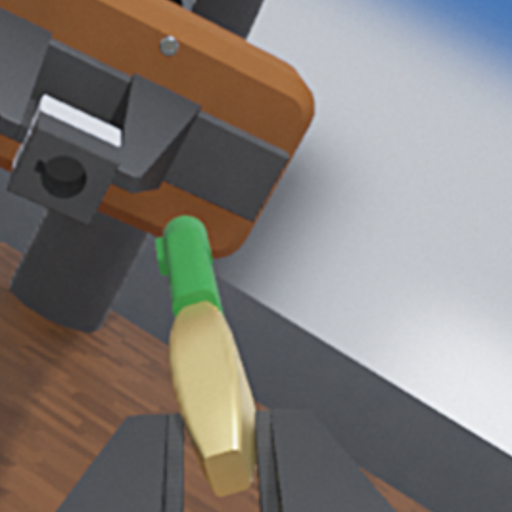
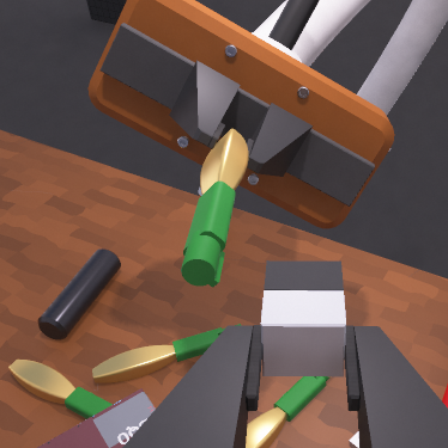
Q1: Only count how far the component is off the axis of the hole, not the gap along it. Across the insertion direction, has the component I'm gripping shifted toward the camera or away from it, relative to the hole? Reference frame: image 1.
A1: It has shifted away from the camera.

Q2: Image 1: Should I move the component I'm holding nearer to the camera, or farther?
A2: I should move it nearer.

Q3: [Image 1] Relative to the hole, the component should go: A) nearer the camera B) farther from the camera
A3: A

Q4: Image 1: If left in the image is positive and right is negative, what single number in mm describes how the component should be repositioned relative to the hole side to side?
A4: +23.8 mm

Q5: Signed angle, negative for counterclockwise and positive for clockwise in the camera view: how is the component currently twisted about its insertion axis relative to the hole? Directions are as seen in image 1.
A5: -43.5°

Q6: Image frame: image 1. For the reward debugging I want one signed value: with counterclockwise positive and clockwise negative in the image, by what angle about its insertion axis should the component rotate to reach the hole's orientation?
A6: -43.5°
